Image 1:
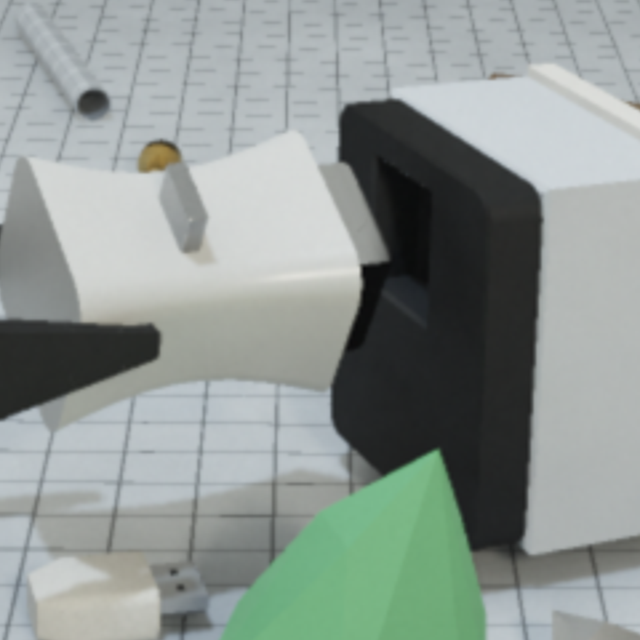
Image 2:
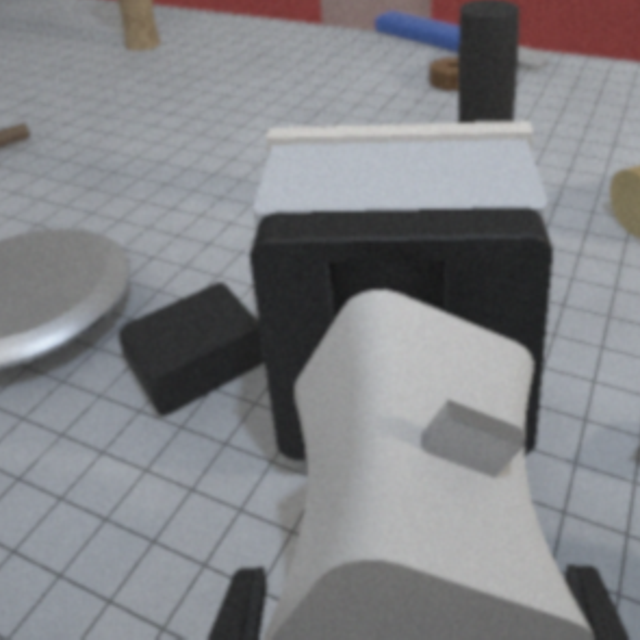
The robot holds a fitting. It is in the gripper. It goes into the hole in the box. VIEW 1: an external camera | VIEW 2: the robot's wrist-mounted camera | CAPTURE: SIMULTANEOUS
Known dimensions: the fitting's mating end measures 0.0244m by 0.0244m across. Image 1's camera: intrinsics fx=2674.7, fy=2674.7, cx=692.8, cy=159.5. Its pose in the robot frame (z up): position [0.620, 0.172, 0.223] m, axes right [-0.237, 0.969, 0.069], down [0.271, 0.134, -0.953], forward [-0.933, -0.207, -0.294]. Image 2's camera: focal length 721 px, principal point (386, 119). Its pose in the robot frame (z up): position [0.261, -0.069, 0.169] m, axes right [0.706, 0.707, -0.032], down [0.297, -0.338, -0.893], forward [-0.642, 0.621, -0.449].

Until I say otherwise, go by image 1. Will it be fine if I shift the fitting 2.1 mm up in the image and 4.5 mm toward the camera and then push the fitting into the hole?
No. That move goes the wrong way. Turn the fitting 29° counterclockwise, as seen from its rear end. Move the fitting 2.1 mm up in the image and 4.5 mm away from the camera. Then push it straight in.

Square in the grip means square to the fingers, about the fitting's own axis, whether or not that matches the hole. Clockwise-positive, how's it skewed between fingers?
+29°

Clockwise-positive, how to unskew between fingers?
-29°
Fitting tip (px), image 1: (356, 255)
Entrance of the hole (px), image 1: (398, 238)
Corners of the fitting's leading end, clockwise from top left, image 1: (349, 166), (393, 259), (363, 344), (321, 251)
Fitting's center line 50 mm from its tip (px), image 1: (91, 287)
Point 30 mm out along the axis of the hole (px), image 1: (247, 256)
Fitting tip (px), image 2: (411, 345)
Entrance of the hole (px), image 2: (388, 309)
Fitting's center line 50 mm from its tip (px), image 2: (417, 589)
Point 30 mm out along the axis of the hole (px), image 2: (386, 419)
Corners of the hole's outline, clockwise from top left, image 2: (328, 265), (444, 263), (444, 350), (335, 352)
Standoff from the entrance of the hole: 10.8 mm
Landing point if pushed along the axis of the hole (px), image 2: (410, 310)
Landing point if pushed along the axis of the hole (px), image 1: (410, 248)

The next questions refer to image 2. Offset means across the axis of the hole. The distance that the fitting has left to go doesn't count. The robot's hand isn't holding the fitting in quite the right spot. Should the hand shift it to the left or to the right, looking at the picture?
It should shift it to the left.

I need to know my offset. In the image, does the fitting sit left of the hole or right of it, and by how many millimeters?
Right of it, 5.0 mm
